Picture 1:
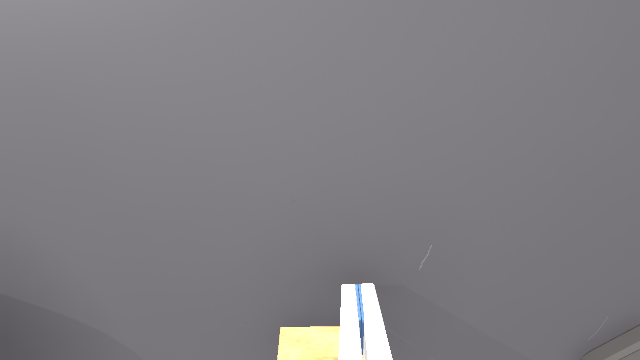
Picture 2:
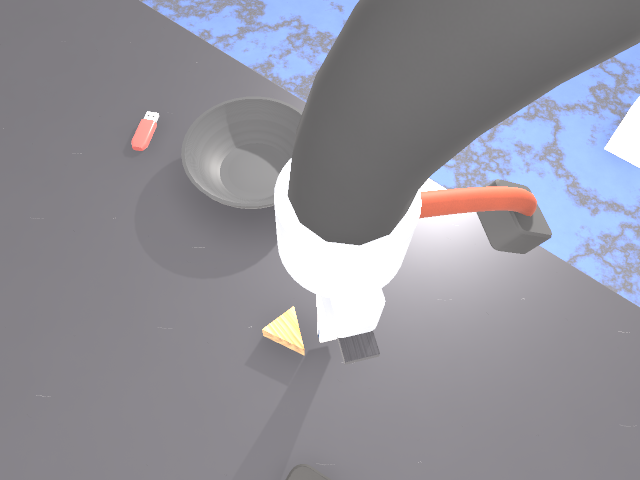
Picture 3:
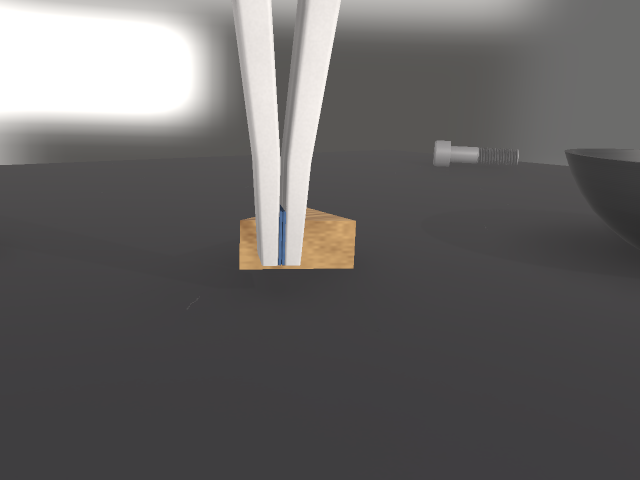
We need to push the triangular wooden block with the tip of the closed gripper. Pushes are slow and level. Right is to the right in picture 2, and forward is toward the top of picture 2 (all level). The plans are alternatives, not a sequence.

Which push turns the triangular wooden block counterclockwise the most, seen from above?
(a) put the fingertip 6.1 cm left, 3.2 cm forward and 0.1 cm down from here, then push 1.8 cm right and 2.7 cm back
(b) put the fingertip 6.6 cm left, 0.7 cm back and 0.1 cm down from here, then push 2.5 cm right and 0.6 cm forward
(a)
